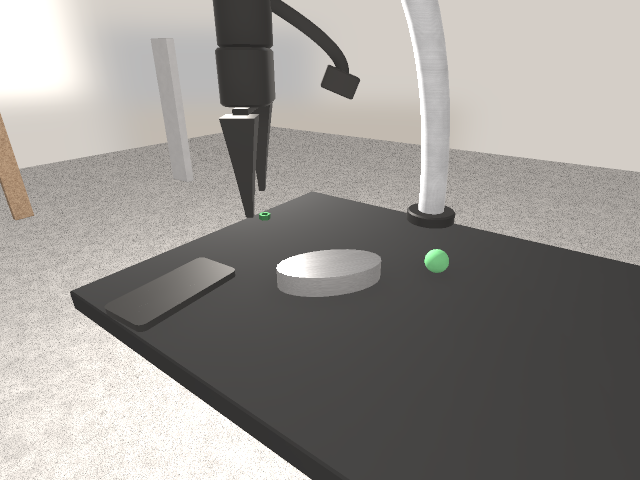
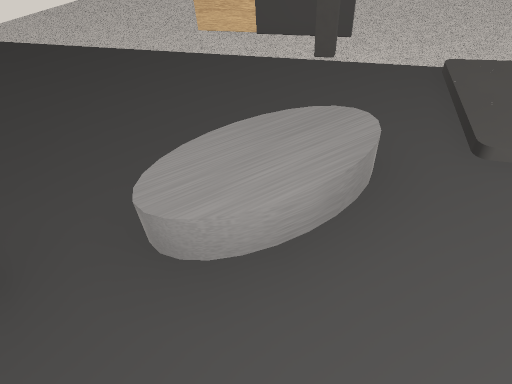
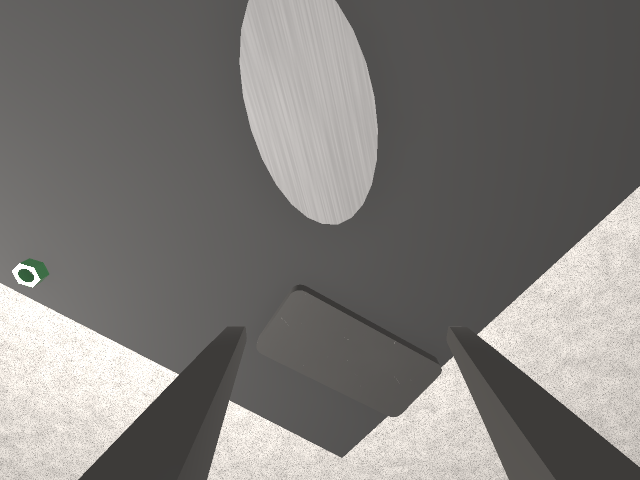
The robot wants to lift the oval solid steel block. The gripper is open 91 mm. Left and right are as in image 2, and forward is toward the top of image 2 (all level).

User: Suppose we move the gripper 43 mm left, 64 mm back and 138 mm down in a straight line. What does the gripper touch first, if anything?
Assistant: The oval solid steel block
